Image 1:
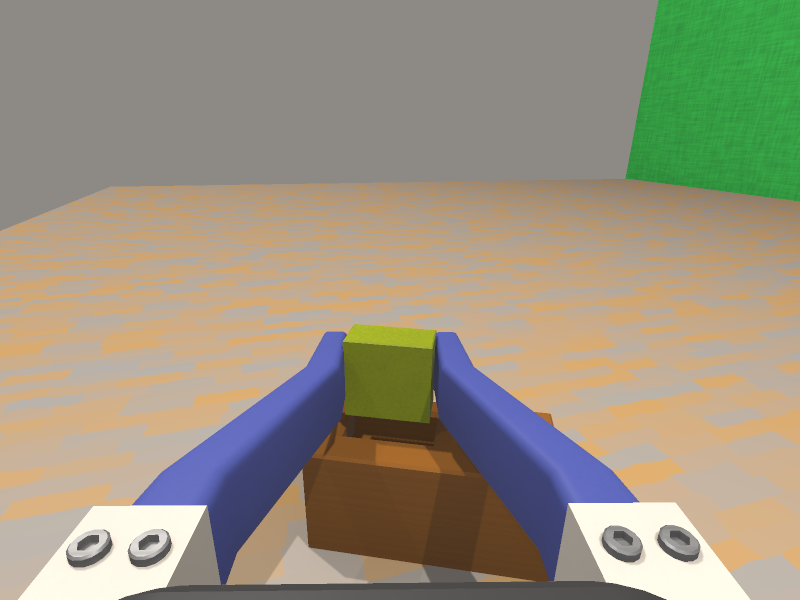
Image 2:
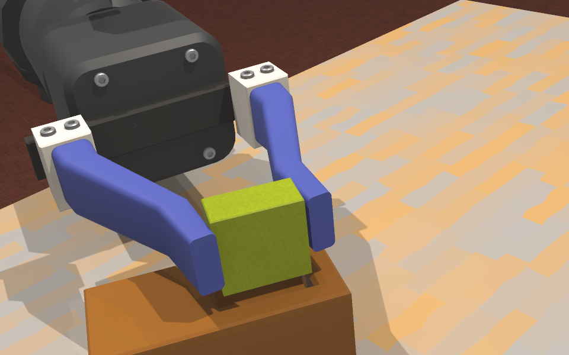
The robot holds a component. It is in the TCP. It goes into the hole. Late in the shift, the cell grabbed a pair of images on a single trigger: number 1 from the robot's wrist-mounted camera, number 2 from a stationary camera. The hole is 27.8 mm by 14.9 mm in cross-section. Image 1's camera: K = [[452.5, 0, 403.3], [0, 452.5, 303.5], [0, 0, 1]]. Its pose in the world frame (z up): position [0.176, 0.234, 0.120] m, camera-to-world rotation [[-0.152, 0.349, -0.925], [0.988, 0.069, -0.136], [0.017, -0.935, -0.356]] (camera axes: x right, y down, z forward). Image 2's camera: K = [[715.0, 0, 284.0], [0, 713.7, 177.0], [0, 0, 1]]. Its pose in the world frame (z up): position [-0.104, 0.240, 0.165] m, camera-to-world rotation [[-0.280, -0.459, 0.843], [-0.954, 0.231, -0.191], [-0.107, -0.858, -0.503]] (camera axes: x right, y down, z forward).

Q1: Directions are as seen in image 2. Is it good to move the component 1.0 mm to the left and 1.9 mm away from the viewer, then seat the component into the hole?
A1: Yes. It's already straight, so go ahead.

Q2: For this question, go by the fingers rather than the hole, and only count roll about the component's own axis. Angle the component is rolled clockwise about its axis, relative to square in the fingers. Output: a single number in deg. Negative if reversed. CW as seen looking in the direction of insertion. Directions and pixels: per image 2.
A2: +10.1

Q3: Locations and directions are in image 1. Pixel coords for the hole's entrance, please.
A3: (391, 423)

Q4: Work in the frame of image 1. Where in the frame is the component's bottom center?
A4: (390, 408)

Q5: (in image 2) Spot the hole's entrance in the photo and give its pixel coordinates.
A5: (260, 280)

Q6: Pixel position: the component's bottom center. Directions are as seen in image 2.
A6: (262, 272)

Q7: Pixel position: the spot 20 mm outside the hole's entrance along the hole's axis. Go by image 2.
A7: (251, 223)

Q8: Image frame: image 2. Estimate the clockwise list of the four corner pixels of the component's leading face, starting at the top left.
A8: (214, 270), (298, 248), (312, 273), (223, 297)

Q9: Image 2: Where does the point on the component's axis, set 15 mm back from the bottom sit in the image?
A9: (256, 229)

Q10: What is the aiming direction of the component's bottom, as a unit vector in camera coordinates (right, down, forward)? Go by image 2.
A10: [0.10, 0.85, 0.51]

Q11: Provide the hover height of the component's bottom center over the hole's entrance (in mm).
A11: 4.2

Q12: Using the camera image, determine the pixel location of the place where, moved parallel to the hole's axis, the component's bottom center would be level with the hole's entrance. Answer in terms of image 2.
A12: (264, 283)

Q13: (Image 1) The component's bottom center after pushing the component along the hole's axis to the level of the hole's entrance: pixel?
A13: (390, 419)
